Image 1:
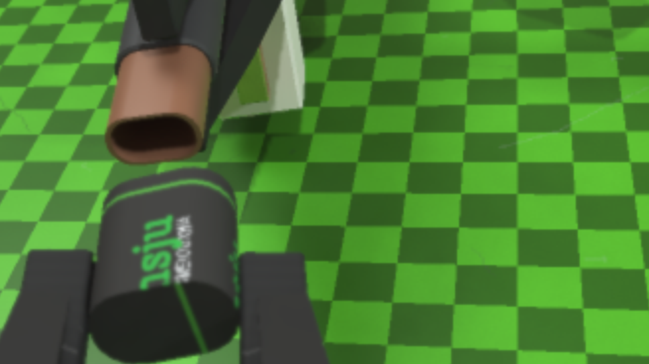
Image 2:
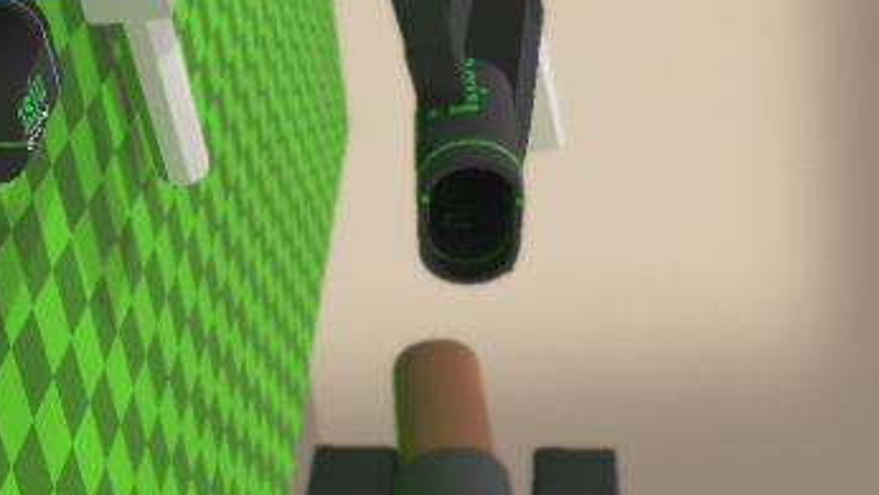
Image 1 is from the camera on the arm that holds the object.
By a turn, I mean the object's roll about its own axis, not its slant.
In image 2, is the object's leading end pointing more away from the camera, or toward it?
Toward
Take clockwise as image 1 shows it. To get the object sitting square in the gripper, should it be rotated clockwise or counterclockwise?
Clockwise
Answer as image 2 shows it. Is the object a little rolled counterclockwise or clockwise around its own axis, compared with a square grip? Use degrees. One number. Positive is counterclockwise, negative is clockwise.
-16
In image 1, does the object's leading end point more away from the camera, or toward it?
Away
